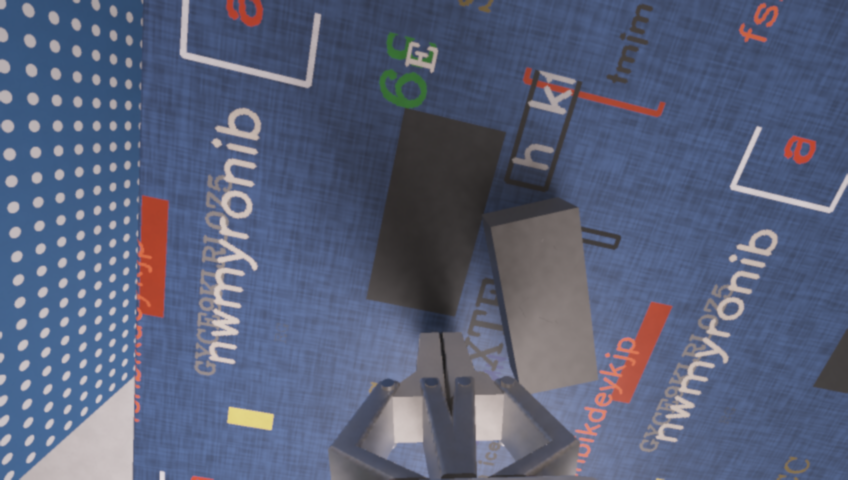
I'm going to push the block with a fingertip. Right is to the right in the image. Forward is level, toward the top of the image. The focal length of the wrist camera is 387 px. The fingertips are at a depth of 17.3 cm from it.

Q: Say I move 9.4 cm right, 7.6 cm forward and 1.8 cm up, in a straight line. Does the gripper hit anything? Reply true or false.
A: true

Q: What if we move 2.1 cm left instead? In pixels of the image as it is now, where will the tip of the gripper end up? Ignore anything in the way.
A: (393, 352)
